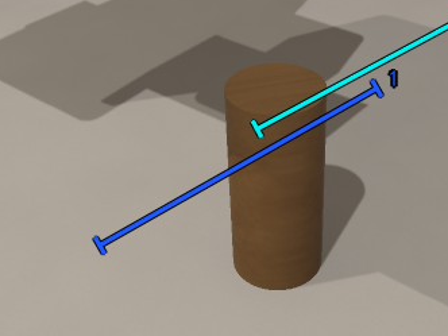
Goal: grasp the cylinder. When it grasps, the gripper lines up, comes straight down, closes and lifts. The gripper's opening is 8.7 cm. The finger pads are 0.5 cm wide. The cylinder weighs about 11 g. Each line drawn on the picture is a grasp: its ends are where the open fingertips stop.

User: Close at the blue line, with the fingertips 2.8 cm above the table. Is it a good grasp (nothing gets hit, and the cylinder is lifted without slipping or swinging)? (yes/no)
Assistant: yes
